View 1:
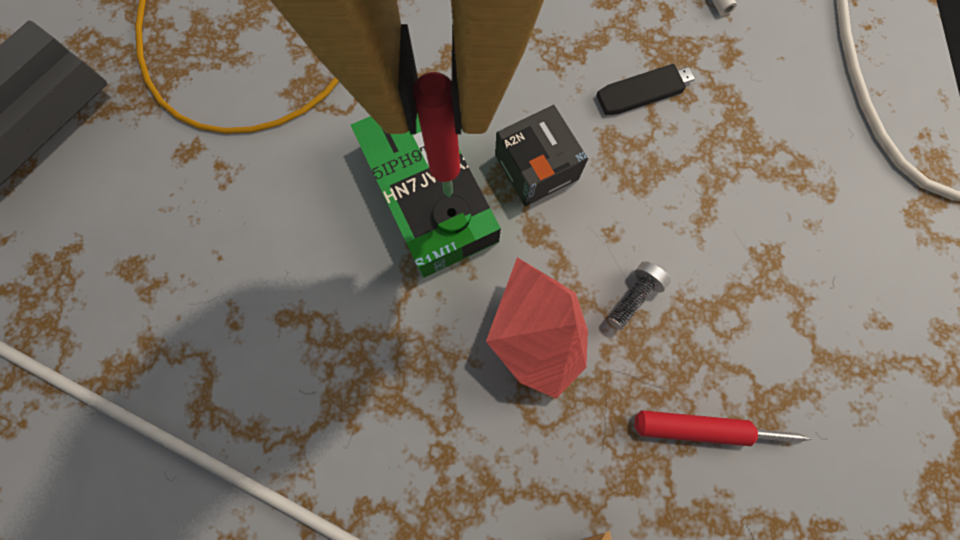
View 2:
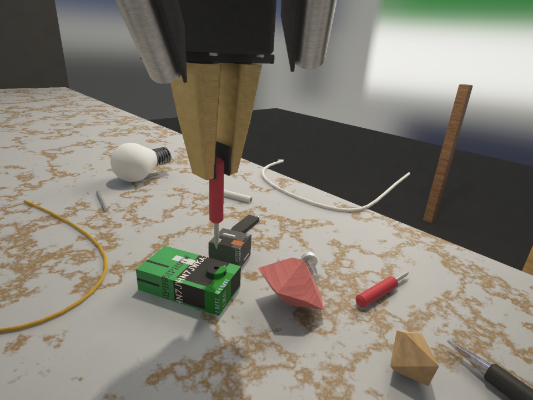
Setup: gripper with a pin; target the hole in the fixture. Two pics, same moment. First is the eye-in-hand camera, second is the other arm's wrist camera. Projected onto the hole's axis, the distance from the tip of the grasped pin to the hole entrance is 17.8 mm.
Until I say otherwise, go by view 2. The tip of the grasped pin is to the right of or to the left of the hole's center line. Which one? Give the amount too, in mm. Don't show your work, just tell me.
Right, 0.1 mm
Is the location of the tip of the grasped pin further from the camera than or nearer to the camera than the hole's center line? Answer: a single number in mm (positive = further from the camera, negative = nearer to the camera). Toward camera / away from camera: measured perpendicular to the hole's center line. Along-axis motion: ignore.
-0.1
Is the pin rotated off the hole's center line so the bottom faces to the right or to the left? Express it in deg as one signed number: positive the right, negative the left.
0
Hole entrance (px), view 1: [451, 212]
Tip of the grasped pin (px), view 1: [449, 196]
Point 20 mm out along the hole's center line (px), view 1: [448, 193]
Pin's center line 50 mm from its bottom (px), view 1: [439, 130]
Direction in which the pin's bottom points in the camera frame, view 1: [0.00, 0.24, 0.97]
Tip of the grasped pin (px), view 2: [216, 248]
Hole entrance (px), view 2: [216, 267]
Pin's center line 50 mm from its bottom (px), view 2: [216, 188]
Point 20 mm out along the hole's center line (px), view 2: [216, 246]
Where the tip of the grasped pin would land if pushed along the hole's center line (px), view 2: [216, 268]
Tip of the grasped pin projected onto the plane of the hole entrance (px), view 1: [451, 212]
